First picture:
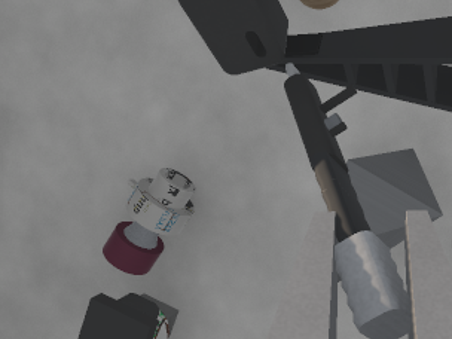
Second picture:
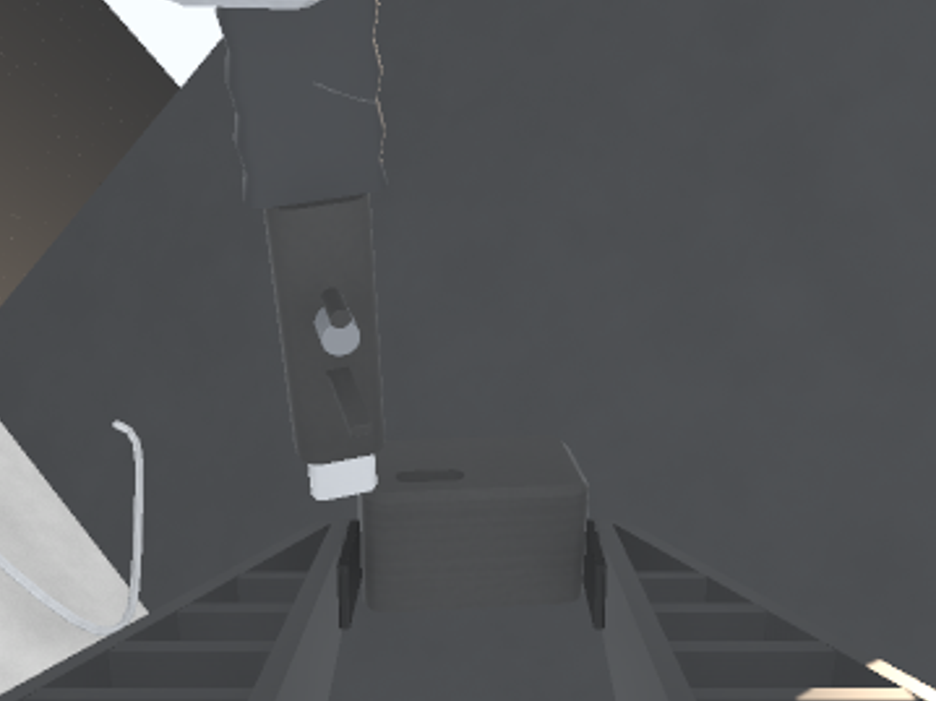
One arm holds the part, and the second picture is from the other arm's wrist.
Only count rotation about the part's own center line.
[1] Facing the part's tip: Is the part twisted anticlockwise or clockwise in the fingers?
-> Clockwise
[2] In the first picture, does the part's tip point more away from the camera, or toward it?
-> Away
